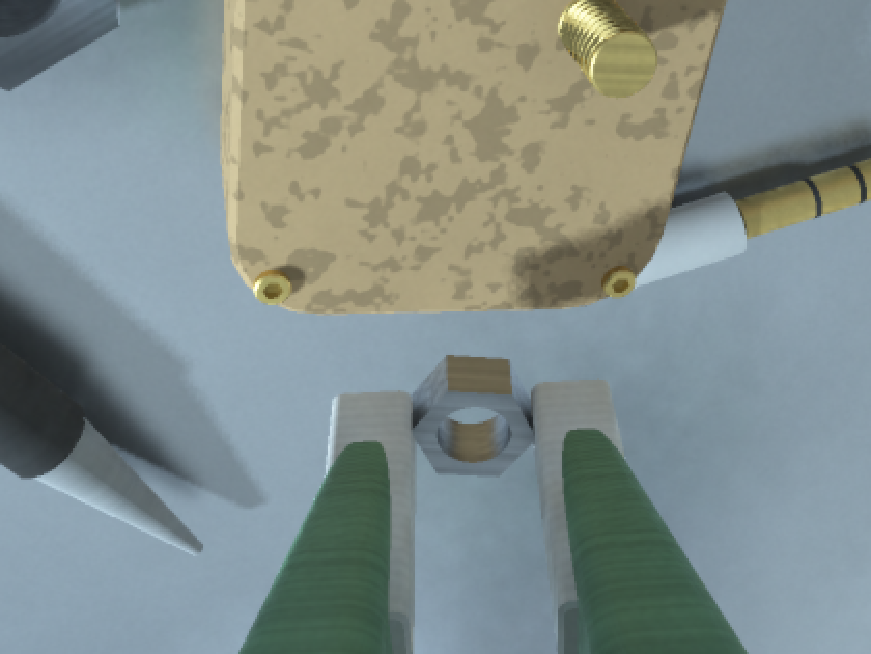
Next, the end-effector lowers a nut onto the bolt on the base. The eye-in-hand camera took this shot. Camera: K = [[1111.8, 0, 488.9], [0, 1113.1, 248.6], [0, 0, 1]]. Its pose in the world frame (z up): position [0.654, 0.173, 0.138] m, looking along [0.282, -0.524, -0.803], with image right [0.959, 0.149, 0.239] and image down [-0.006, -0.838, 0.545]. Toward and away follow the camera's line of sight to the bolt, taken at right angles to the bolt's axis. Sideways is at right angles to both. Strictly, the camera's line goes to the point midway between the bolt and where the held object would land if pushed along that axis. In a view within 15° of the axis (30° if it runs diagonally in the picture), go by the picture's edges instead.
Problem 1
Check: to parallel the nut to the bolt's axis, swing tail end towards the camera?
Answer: No
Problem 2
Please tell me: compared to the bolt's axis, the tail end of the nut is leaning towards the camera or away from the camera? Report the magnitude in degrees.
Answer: Towards, 6 deg
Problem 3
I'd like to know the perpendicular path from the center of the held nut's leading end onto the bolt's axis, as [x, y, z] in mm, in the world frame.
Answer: [12.0, 41.9, 0.0]
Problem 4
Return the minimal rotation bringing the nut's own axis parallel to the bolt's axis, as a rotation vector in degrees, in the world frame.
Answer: [-1, 11, 0]
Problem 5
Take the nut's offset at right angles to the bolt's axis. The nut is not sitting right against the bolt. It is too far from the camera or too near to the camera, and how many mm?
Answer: Too far from the camera, by 29 mm.
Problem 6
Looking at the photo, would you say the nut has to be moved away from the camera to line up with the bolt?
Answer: No
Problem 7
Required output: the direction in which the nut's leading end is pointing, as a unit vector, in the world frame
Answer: [0.19, 0.01, -0.98]
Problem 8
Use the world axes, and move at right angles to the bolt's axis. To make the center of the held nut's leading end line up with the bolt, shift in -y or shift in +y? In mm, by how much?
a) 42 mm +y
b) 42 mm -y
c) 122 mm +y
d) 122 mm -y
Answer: a
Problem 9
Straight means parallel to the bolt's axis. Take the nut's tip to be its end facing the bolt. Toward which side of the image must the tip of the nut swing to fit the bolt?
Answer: Left
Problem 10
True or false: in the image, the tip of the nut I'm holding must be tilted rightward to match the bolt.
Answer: False
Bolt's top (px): [624, 66]
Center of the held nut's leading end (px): [471, 396]
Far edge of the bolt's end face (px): [635, 94]
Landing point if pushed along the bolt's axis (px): [463, 373]
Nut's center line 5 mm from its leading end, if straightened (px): [481, 424]
